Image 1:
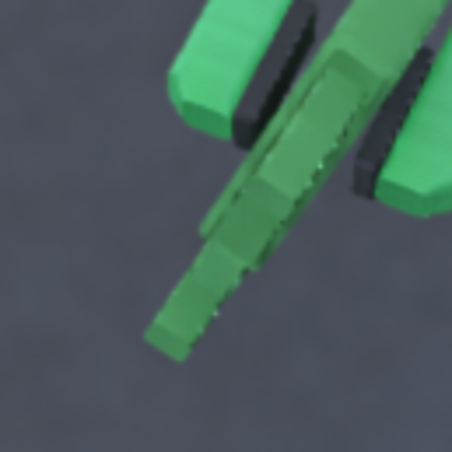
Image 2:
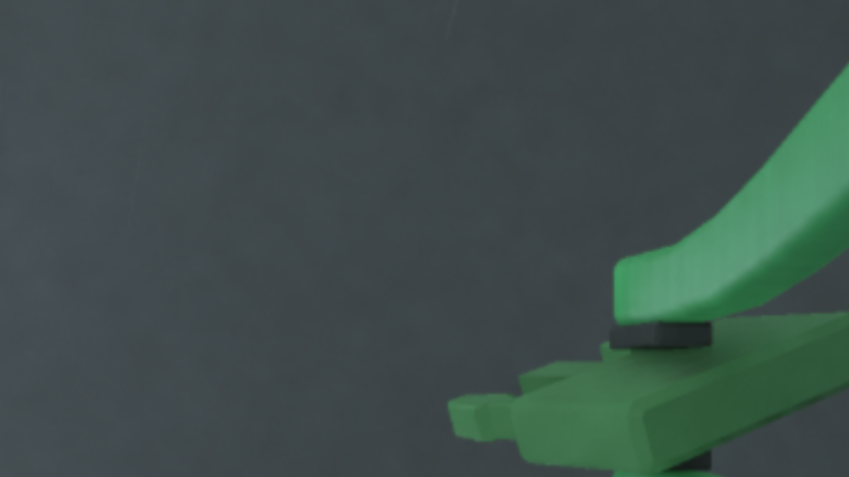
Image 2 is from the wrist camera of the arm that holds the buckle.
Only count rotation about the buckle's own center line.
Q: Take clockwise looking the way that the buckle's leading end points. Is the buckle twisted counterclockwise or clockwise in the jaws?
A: counterclockwise
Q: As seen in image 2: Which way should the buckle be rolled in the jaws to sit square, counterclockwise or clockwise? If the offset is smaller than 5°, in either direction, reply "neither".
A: clockwise
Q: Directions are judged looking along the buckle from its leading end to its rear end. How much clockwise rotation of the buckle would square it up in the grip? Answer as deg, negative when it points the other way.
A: -18
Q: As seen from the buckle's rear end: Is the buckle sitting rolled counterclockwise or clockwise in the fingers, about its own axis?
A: counterclockwise
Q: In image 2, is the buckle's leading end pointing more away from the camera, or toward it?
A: away
